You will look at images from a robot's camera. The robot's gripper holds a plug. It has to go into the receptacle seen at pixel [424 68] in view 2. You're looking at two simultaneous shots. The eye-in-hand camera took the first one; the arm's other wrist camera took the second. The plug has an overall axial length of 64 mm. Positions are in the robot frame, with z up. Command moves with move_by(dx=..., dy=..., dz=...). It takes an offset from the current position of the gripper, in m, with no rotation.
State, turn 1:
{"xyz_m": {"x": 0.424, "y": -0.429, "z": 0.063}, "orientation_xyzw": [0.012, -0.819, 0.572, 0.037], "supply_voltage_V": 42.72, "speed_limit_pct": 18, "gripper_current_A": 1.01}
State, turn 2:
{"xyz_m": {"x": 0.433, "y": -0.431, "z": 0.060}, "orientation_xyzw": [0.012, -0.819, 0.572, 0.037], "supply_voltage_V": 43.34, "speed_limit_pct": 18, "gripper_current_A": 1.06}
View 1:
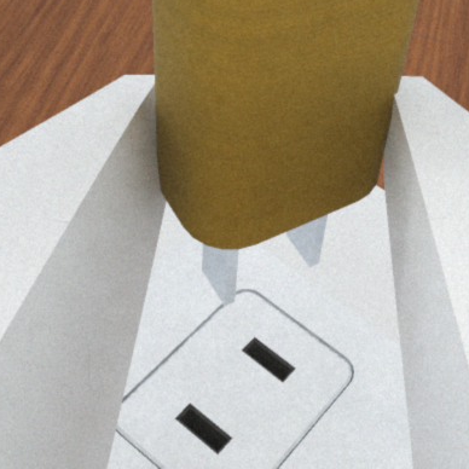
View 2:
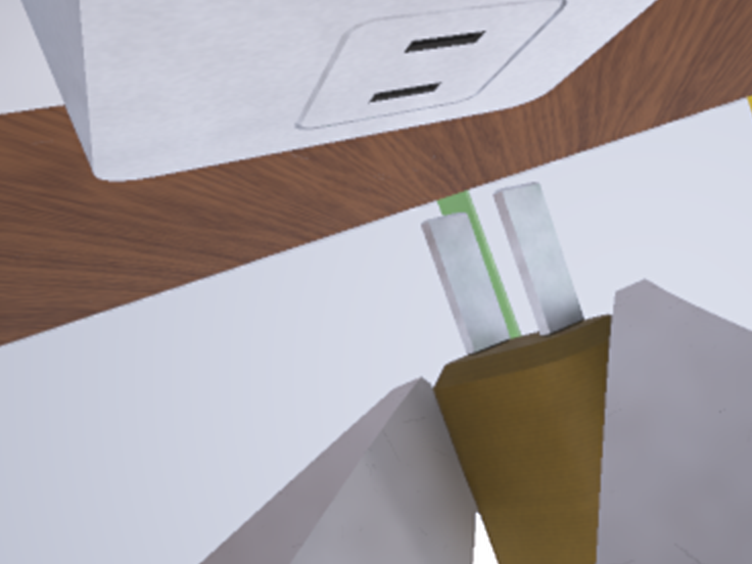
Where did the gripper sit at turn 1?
{"x": 0.424, "y": -0.429, "z": 0.063}
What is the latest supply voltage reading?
43.34 V
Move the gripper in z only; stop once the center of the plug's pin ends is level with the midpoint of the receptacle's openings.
move_by(dx=0.000, dy=0.000, dz=-0.012)
